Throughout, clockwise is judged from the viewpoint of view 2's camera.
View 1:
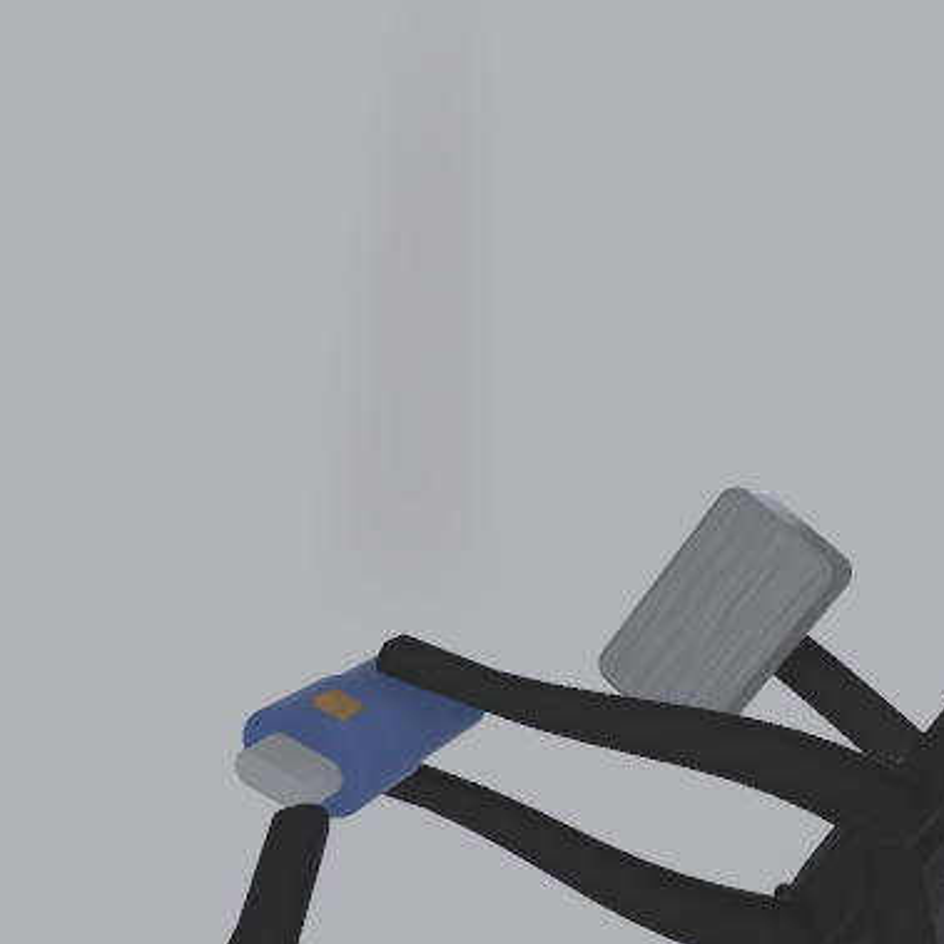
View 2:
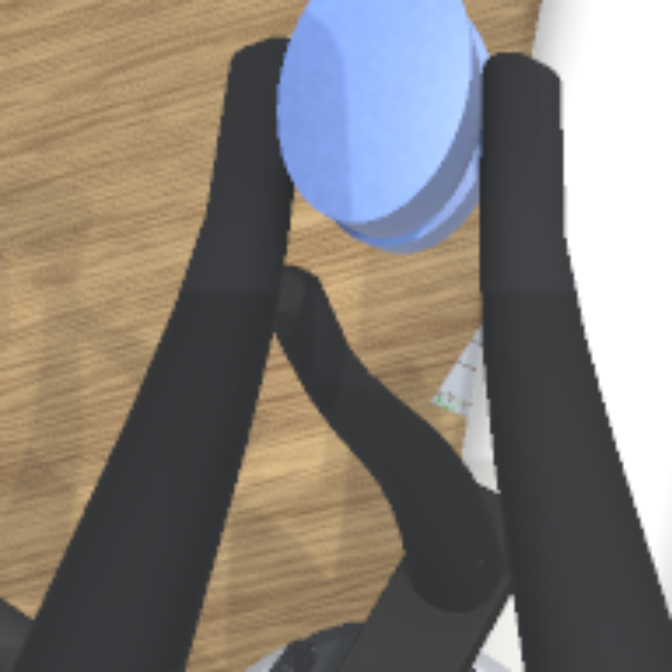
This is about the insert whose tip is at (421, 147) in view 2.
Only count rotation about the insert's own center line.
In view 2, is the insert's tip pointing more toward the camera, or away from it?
Away
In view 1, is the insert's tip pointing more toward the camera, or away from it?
Toward
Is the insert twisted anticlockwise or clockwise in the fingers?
Clockwise
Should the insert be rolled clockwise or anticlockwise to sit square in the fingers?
Anticlockwise
